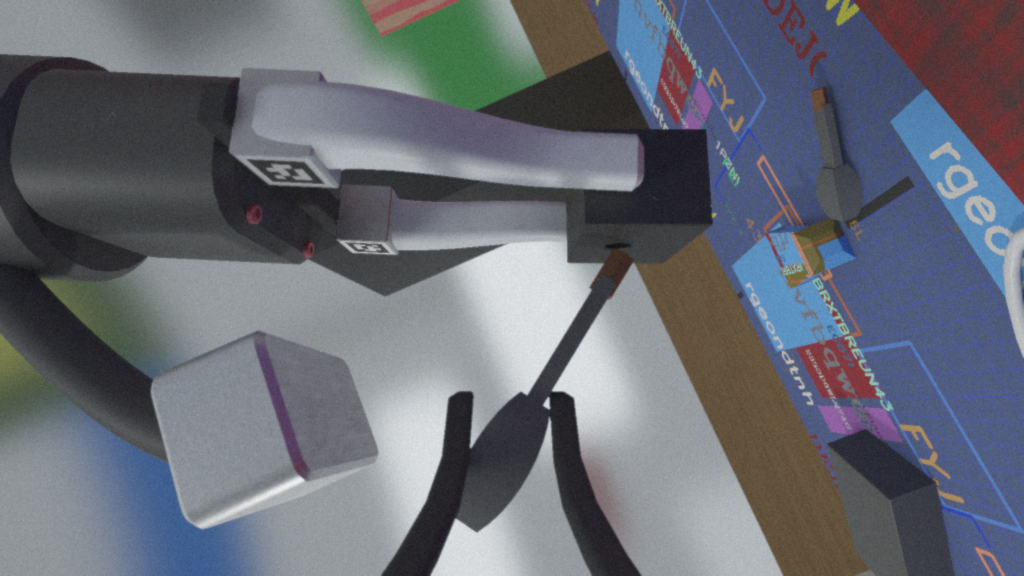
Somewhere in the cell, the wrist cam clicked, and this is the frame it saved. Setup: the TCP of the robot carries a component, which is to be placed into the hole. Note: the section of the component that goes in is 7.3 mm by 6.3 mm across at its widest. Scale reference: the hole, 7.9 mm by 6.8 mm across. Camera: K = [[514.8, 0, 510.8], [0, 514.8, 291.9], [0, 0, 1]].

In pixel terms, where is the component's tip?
(622, 255)

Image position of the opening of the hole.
(618, 246)

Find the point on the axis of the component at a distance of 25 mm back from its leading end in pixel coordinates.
(574, 334)

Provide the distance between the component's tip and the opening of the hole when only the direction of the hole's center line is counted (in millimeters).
3.3

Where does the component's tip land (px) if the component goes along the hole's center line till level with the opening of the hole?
(622, 243)

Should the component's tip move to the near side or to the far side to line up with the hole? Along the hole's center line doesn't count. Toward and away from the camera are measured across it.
far side

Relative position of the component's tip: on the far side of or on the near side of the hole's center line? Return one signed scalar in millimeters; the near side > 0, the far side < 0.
+3.2

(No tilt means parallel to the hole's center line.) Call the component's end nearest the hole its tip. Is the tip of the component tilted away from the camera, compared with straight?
Yes

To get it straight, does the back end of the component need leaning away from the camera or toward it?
Away from the camera

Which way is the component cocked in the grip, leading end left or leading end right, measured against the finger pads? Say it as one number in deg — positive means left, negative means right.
-32

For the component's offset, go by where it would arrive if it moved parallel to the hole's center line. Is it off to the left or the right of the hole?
right

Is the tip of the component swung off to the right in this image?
Yes.
